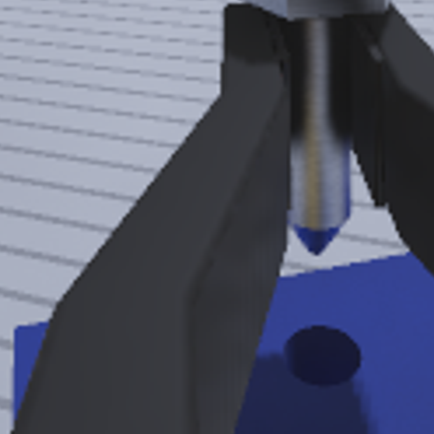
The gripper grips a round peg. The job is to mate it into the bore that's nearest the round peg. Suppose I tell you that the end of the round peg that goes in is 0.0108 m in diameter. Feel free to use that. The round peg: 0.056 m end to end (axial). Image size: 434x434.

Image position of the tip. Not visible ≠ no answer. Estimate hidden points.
(315, 249)
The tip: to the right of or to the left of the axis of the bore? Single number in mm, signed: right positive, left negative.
0
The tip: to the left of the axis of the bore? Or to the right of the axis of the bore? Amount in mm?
0 mm
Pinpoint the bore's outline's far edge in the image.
(320, 325)
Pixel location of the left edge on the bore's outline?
(282, 354)
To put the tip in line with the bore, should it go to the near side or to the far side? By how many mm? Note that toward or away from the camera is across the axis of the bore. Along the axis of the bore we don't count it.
0 mm
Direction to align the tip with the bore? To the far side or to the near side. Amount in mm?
0 mm
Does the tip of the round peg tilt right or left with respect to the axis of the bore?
Left
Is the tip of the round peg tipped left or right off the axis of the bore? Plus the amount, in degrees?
Left, 3°
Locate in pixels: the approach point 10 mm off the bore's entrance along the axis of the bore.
(317, 289)
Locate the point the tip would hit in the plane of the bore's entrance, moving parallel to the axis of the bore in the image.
(322, 353)
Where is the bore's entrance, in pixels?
(321, 354)
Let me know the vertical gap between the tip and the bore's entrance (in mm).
16 mm
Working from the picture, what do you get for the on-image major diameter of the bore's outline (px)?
79 px
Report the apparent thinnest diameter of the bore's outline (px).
60 px
